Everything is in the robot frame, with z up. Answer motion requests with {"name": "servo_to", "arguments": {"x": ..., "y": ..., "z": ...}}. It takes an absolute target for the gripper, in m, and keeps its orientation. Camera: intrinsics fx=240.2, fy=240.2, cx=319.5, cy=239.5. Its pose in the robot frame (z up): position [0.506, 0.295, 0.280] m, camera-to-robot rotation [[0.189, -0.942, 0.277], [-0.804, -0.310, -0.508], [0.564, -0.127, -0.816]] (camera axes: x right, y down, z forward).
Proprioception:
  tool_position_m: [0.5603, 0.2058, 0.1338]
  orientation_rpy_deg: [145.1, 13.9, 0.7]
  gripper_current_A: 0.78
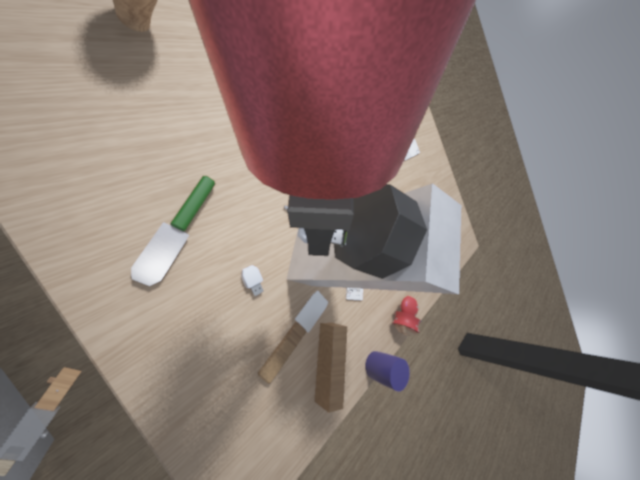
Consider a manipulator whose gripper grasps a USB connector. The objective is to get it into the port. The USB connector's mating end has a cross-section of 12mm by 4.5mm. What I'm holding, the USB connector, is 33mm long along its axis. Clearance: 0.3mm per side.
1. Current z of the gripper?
0.1338 m

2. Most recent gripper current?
0.78 A
